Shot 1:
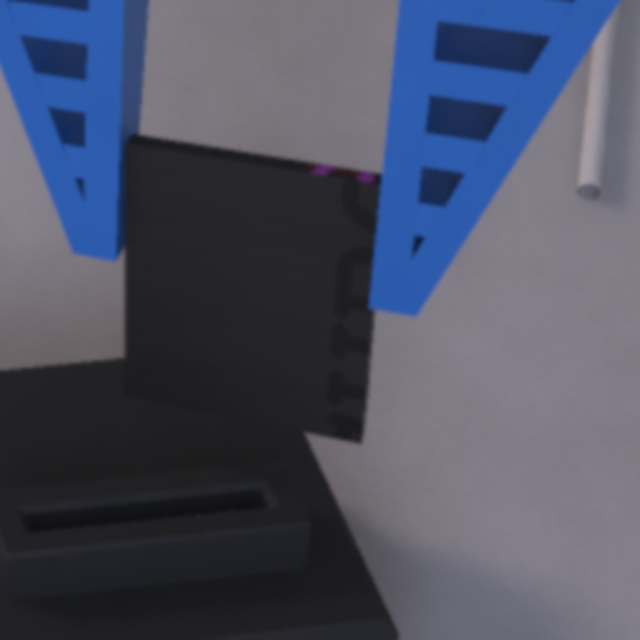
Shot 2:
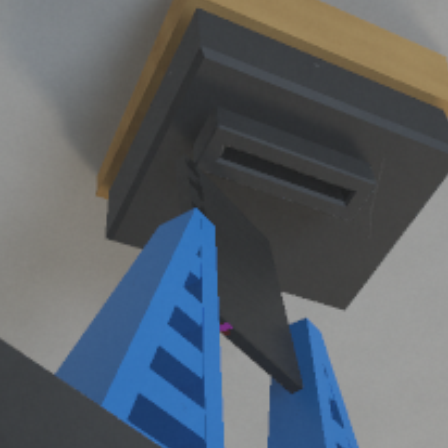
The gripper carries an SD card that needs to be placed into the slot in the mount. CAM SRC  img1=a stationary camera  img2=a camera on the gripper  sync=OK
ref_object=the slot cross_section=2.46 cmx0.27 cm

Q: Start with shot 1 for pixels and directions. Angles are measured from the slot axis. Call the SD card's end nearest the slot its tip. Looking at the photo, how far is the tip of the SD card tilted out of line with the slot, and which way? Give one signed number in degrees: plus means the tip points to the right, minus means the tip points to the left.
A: 3°

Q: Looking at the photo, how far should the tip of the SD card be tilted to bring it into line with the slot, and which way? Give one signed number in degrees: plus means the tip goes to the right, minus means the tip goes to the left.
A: -3°

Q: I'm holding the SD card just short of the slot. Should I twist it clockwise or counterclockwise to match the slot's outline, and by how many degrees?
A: Counterclockwise, 29 degrees.

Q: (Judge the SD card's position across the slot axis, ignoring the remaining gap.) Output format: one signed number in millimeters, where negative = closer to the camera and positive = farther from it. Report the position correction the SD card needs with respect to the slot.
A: -7.8

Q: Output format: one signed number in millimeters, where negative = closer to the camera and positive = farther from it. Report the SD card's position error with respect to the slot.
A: 7.8

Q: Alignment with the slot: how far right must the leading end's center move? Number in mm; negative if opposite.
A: -8.4

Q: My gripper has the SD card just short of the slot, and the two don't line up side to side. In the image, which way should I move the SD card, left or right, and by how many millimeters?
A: Left, 8.4 mm
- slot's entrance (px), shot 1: (147, 506)
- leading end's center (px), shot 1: (242, 413)
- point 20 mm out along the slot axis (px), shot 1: (160, 355)
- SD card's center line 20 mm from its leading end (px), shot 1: (249, 259)
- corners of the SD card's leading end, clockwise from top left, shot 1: (129, 383), (365, 431), (361, 445), (123, 396)
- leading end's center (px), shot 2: (224, 201)
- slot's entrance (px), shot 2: (287, 176)
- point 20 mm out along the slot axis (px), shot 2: (304, 252)
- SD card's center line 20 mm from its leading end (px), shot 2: (239, 287)
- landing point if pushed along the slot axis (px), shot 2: (221, 177)
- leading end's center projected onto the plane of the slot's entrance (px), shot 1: (236, 464)

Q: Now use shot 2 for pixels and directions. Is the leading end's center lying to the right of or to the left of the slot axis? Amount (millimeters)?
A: left, 11.3 mm
